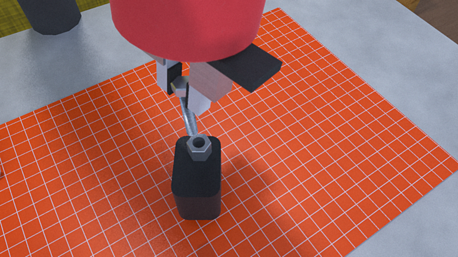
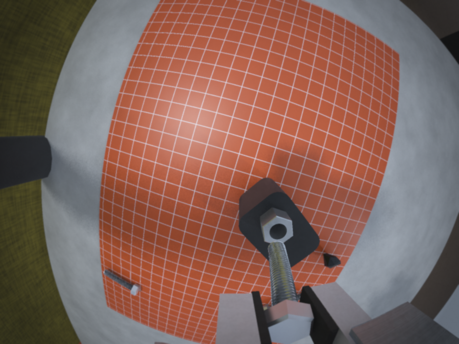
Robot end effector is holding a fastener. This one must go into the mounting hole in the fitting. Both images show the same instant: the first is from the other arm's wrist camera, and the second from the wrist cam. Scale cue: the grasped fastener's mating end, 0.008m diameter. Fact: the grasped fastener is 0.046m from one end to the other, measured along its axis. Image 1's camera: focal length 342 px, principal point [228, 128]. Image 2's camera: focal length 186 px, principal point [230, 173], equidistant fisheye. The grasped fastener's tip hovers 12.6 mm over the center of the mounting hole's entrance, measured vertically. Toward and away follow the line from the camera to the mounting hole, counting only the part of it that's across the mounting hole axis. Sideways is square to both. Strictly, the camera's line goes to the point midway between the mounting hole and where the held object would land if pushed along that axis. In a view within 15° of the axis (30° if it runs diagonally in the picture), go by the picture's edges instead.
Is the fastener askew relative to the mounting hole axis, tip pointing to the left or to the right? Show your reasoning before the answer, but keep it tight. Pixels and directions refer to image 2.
Tip at [276, 247]
30 mm back along its center line: [283, 292]
If it were straight, that would be at [291, 294]
The difference has a component of 7.1 px to the left
At about 3.19 px/mm, that's 7.1 / 3.19 = 2.2 mm
Its rear end leans asin(2.2 / 30) = 4° that way, so its tip points to the right
Final answer: right
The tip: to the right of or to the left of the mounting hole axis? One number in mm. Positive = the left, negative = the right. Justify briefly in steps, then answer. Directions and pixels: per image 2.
Tip at [276, 247], mounting hole at [278, 231]
Gap along the axis ≈ 12.6 mm
Pushed straight in, it lands at [272, 235]
Its miss has a component of 6.9 px to the left
Scale that way ≈ 1.96 px/mm
Offset = 6.9 / 1.96 = 3.5 mm
Final answer: 3.5
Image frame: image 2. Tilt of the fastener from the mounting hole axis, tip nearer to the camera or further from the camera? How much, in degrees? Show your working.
Tip at [276, 247]
30 mm back along its center line: [283, 292]
If it were straight, that would be at [291, 294]
The difference has a component of 4.3 px nearer to the camera
At about 1.98 px/mm, that's 4.3 / 1.98 = 2.2 mm
Its rear end leans asin(2.2 / 30) = 4° that way, so its tip points further from the camera
Final answer: further, 4°
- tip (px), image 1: [192, 132]
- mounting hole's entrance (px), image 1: [198, 142]
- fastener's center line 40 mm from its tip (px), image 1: [184, 90]
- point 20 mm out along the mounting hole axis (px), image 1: [196, 126]
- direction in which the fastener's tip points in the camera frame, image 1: [0.04, 0.63, 0.77]
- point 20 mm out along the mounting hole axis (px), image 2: [287, 252]
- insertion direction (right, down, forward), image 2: [0.05, -0.15, 0.99]
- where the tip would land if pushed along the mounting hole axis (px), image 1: [193, 141]
